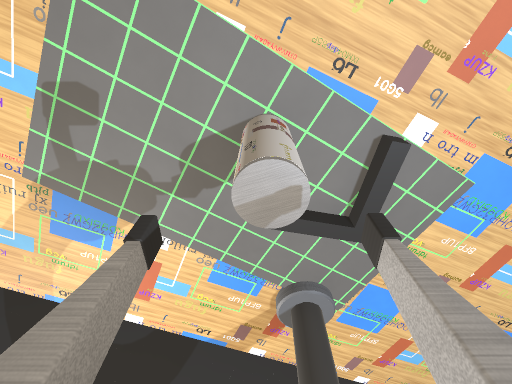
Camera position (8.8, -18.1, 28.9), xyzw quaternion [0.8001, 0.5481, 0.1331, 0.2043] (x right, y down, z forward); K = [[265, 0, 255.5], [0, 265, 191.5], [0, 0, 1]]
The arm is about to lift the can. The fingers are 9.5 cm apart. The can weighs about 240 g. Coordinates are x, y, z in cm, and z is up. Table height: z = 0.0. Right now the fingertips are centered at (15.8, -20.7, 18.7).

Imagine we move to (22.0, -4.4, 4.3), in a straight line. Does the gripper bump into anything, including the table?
Yes

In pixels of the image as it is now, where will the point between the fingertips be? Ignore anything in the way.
(445, 137)

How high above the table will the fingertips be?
4.3 cm

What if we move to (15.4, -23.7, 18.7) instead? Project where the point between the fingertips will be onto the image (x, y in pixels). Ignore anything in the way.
(200, 240)

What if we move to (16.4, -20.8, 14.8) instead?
(262, 199)
